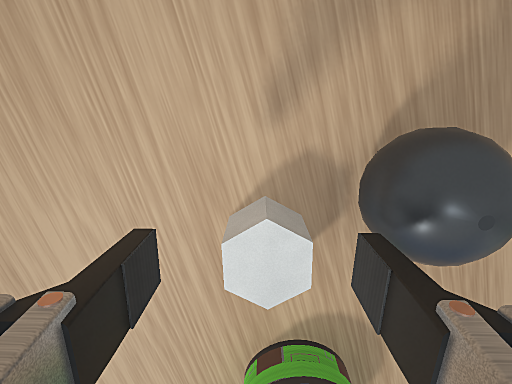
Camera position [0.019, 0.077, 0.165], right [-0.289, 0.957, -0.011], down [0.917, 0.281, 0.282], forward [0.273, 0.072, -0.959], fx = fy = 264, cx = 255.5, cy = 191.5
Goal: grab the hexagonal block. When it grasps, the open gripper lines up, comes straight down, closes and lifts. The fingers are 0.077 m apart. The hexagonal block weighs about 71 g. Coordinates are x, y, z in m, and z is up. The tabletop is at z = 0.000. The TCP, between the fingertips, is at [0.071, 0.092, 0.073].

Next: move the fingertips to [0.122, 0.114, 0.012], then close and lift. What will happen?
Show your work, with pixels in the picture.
Open fingertips: [209, 282] and [323, 285]
Their height above the table: 0.012 m
Way in: clear.
The fingers overlap it by 0.028 m from their tips.
They meet a corner or a slope.
That's too steep for friction to hold.
Answer: It slips out as the fingers close.
